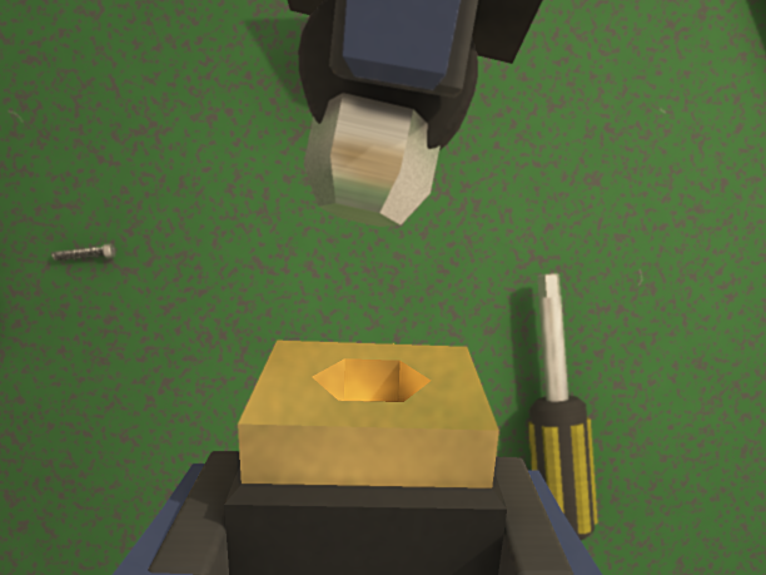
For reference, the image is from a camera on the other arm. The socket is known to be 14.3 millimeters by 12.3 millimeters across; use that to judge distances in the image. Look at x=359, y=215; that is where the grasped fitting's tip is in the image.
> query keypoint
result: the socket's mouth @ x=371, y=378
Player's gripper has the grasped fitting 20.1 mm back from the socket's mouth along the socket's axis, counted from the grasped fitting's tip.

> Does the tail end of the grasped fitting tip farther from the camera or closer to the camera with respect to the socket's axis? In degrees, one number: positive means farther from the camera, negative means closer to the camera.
19
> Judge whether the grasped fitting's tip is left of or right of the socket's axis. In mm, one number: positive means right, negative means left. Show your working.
Tip at x=359, y=215, socket at x=371, y=378
Gap along the axis ≈ 20.1 mm
Pushed straight in, it lands at x=355, y=405
Its miss has a component of 15.7 px left
Scale that way ≈ 8.84 px/mm
Offset = 15.7 / 8.84 = 1.8 mm
Answer: -1.8
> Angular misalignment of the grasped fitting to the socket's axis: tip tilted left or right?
left
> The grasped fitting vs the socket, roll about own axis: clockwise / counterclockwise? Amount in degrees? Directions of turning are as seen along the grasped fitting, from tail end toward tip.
clockwise, 3°
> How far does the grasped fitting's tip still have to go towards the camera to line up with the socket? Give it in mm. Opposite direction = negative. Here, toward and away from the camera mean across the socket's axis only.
-7.4
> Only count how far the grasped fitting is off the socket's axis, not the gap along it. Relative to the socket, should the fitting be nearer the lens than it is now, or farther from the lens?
Farther
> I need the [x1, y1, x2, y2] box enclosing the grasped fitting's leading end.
[319, 203, 398, 226]
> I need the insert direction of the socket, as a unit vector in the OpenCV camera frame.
[-0.05, 0.93, 0.37]
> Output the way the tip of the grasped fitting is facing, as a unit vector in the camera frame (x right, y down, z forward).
[-0.21, 0.98, 0.03]
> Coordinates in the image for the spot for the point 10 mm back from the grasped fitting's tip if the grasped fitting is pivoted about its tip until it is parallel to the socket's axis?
x=361, y=101
